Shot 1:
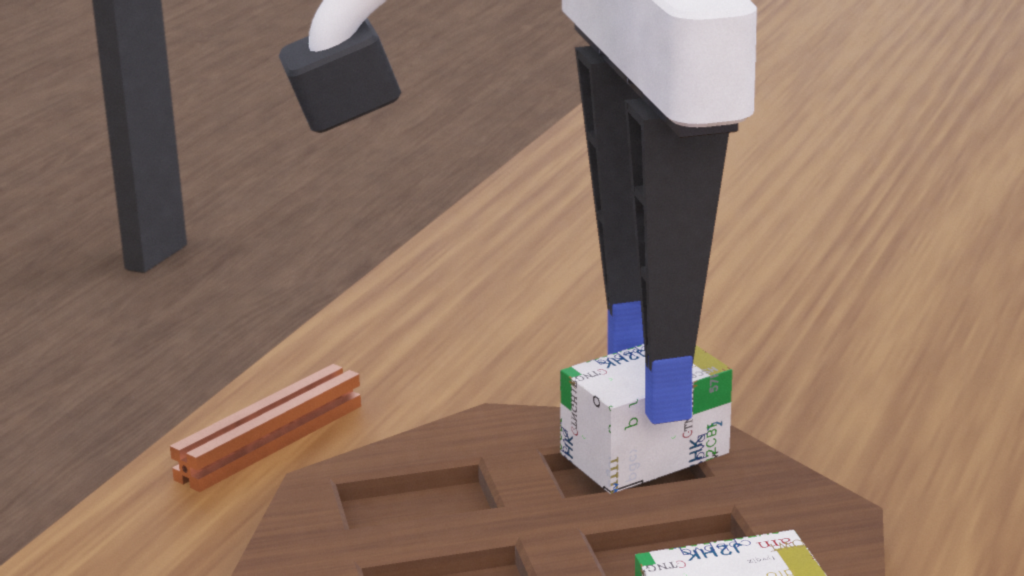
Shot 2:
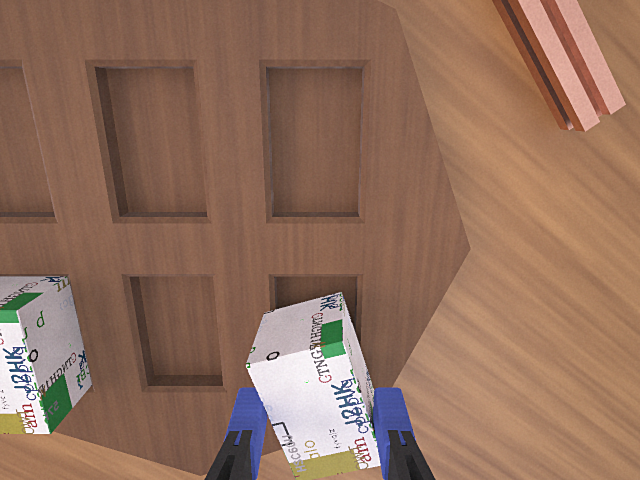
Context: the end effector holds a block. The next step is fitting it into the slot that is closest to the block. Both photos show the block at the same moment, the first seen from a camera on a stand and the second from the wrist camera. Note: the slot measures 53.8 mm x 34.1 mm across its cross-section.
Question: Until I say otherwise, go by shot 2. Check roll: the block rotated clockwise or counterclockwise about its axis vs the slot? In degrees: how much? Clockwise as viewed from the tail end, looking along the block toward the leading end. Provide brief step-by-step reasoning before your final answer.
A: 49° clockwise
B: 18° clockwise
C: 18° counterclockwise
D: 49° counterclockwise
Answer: Across its leading end, its midline runs from [285, 364] to [359, 345]
Matched to the slot, that would run from [283, 354] to [361, 356]
So it's rolled about 18° counterclockwise
So: C

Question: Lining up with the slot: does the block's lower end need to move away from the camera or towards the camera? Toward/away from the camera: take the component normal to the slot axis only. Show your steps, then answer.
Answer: Shot 2: leading end at [322, 355], slot at [316, 336]
Shot 1: leading end at [644, 453], slot at [624, 462]
Let g be the gap along the axis, d the offset away from shot 2's camera, and s the offset to the right in shot 2
s ≈ 2.6 mm
In shot 2 it looks 7.8 mm out along the axis: 0.53 g + 0.85 d - 0.01 s = 7.8
In shot 1 it looks 3.3 mm out along the axis: 0.87 g + 0.14 d + 0.47 s = 3.3
Solving: g = 1.0 mm, d = 8.6 mm
So: Towards

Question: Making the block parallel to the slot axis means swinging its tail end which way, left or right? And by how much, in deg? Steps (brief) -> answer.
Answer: Leading end at [322, 355]
30 mm back along its center line: [319, 405]
If it were straight, that would be at [322, 405]
The difference has a component of 3.4 px left
At about 2.8 px/mm, that's 3.4 / 2.8 = 1.2 mm
Its tail end leans asin(1.2 / 30) = 2° that way, so its leading end points right
So: 2° right

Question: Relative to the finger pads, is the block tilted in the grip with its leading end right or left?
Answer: Right

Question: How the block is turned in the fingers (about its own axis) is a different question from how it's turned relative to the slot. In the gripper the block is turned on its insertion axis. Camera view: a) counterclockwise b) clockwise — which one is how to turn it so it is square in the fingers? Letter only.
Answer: b

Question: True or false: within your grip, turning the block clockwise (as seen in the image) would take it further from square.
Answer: False

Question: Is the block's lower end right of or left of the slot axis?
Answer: Right

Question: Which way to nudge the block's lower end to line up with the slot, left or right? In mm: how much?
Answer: 2.6 mm left

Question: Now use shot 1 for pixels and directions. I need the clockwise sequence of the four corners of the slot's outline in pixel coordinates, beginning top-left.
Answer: [542, 450], [679, 431], [708, 474], [566, 494]

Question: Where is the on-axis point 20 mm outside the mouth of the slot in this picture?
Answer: [624, 414]

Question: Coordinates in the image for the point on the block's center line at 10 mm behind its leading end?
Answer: [645, 430]

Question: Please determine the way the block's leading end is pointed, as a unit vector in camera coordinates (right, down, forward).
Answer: [0.01, 0.90, 0.45]

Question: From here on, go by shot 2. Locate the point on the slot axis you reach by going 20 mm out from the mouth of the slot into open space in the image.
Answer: [315, 365]

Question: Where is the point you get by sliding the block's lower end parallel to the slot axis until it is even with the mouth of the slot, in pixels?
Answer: [322, 353]

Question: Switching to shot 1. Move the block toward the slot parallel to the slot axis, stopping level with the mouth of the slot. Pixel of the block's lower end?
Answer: [644, 455]

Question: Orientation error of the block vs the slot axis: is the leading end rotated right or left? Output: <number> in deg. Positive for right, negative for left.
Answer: -1
